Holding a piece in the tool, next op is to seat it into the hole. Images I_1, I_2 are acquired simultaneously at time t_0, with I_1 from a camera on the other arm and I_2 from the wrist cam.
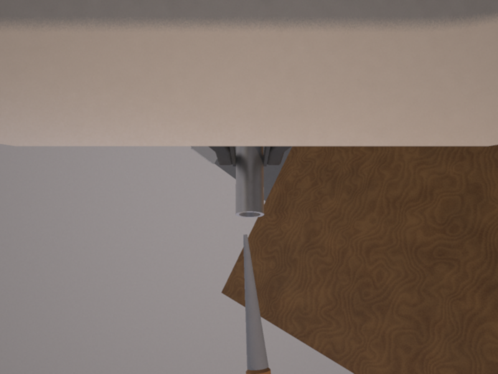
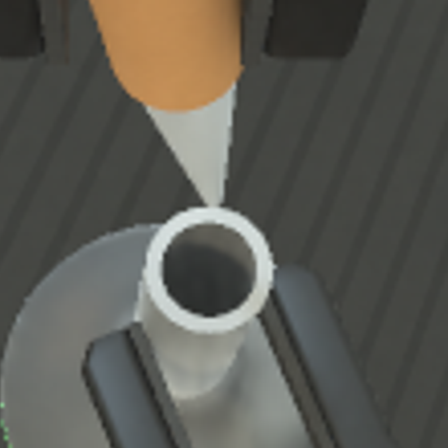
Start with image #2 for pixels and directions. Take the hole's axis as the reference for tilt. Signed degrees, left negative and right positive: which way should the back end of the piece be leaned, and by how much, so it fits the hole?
+6°

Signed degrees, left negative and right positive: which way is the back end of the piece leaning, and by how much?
-6°

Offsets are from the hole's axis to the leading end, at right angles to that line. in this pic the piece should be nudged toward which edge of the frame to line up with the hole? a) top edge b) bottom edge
b

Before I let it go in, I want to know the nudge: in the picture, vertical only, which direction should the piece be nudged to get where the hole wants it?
Down

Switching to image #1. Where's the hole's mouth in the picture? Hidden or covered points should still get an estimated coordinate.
[249, 214]

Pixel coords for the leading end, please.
[245, 234]

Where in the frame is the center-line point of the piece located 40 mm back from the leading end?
[256, 348]

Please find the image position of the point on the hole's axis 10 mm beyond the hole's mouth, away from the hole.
[249, 241]

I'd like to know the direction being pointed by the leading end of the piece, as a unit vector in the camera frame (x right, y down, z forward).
[-0.10, -0.97, 0.24]

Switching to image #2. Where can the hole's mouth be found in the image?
[209, 269]

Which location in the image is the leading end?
[213, 198]

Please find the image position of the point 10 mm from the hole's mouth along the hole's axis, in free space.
[216, 248]

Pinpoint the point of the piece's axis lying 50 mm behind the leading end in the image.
[175, 30]

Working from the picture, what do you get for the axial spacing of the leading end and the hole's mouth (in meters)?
0.0067 m

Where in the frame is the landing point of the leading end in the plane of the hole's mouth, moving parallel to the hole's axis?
[208, 214]

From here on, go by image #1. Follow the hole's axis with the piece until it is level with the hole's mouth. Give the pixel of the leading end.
[245, 217]
